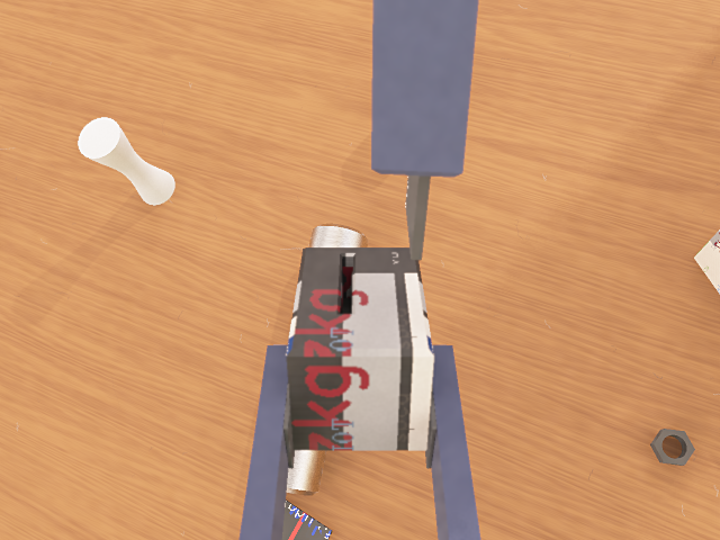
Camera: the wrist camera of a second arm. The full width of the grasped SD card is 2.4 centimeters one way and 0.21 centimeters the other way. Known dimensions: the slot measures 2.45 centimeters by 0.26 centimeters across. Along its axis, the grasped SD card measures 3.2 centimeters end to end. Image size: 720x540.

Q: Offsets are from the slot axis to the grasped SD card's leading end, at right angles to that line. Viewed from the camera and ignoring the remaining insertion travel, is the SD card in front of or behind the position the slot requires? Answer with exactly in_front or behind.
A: in_front

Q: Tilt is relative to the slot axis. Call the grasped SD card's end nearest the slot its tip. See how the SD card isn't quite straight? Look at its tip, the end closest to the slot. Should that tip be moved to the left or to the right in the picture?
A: Right

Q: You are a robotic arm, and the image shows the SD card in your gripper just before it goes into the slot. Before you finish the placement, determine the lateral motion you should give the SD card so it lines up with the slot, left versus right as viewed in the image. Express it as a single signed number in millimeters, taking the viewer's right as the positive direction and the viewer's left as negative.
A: -14.1 mm

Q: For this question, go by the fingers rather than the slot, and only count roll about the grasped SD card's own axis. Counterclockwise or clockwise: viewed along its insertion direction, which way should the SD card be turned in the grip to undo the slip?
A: It should be turned clockwise in the grip.
